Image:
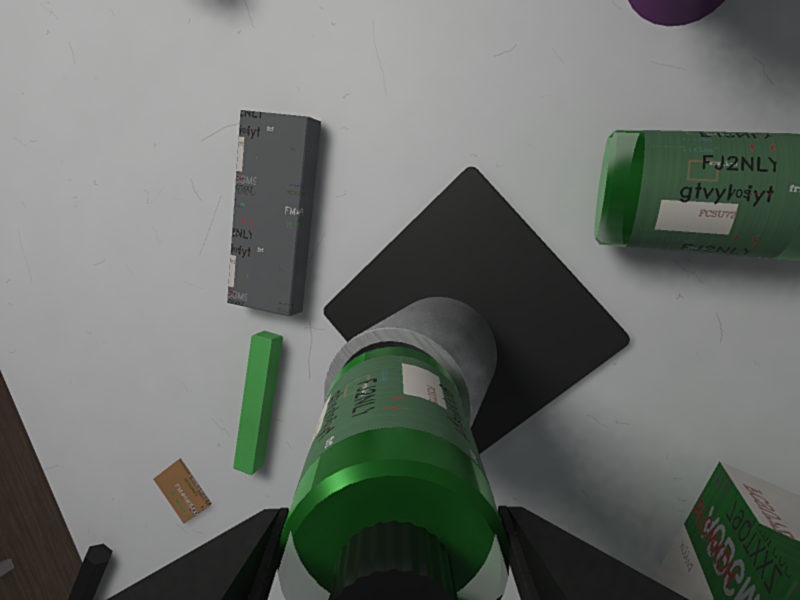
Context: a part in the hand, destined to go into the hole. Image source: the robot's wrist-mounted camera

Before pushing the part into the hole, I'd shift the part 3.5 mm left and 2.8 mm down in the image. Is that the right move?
Not yet. Swing the part's rear end 18° left and 2° up in the image, pivoting on its leading end. Then make that move, and push it straight in.
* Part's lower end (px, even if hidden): [393, 409]
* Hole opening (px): [394, 403]
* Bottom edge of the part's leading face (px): [393, 465]
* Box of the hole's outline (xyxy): [335, 341, 457, 464]
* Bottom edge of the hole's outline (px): [394, 464]
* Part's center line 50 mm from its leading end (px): [393, 501]
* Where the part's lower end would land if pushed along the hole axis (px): [404, 397]
